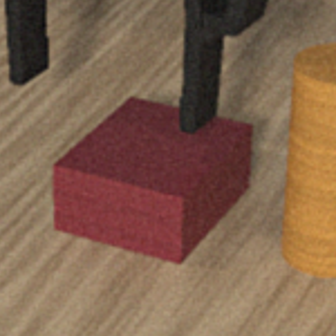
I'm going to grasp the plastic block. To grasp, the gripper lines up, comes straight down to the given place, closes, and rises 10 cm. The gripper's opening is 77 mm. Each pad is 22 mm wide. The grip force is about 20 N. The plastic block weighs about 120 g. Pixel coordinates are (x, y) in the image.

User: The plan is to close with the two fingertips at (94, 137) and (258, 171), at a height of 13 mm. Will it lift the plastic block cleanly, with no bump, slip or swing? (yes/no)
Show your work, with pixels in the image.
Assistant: Way in: clear.
The fingers overlap it by 18 mm from their tips.
Width at the pads: 59 mm
Once gripped, the pads press on it head-on.
Weight: about 120 g
Center of mass: (154, 176), 29 mm horizontally from the middle of where it's gripped
The pads can hold that.
Answer: yes
